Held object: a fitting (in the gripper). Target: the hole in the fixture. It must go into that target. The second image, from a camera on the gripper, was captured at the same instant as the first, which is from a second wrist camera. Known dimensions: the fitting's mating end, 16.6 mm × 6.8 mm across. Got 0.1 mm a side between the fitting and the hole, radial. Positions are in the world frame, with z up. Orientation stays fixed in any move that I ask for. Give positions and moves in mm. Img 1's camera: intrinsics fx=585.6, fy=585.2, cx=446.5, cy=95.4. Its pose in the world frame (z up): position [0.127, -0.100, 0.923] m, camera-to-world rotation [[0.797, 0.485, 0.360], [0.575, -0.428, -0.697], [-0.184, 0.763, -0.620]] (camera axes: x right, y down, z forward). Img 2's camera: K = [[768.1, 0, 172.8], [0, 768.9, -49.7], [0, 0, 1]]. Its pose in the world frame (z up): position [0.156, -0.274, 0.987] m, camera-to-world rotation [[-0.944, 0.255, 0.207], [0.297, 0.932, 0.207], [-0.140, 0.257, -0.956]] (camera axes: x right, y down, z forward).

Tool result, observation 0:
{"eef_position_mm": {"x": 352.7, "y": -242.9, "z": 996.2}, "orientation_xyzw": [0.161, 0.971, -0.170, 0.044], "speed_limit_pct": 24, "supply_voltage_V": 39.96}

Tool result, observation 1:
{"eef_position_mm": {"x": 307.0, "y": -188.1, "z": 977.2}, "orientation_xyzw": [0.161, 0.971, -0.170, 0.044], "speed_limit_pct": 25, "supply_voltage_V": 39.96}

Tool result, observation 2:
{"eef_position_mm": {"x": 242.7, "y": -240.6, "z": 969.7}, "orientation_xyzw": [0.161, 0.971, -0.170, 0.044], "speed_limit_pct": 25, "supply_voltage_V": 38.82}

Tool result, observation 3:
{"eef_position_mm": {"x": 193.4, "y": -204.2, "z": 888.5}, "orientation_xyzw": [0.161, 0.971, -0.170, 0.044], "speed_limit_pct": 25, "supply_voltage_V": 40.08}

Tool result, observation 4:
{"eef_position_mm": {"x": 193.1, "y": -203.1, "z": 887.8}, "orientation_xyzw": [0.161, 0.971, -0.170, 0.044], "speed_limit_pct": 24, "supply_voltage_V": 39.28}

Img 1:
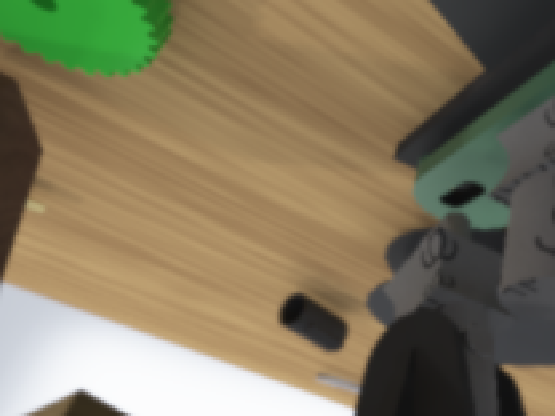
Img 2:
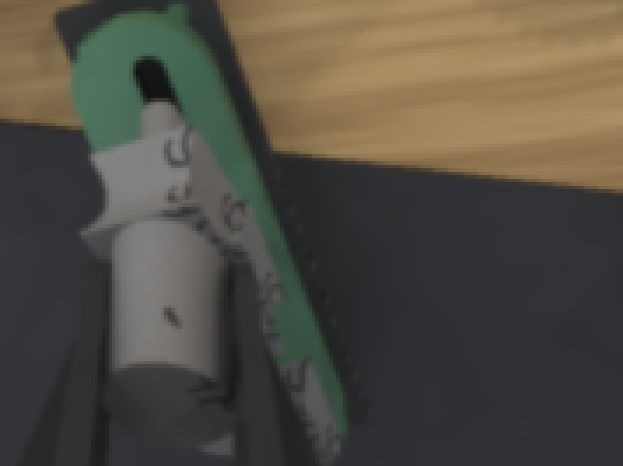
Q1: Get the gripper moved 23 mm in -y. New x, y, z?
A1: {"x": 193.1, "y": -226.1, "z": 887.8}
